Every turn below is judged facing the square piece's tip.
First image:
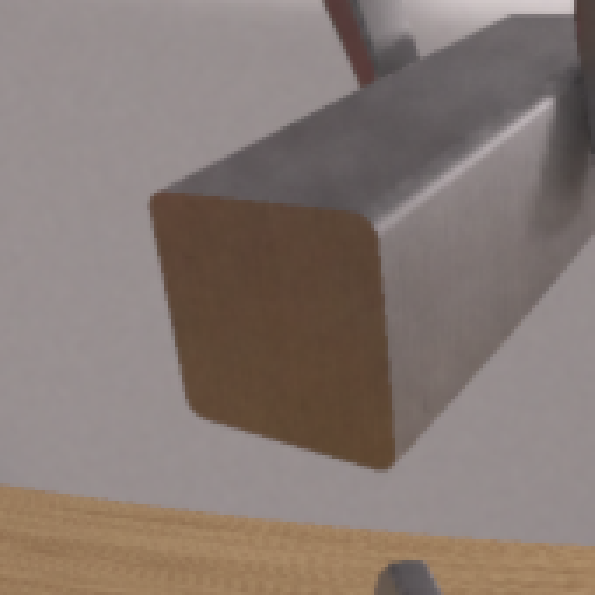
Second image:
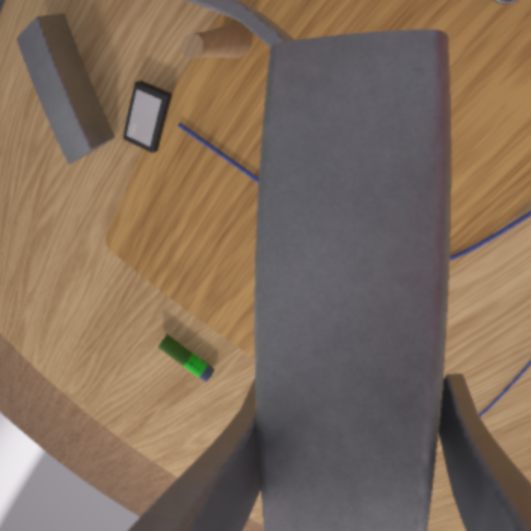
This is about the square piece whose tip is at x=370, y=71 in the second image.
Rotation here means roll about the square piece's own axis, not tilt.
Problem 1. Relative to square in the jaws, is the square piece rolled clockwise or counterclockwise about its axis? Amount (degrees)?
12 degrees clockwise
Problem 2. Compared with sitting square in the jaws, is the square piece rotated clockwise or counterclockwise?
Clockwise
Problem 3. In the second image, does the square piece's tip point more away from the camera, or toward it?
Away
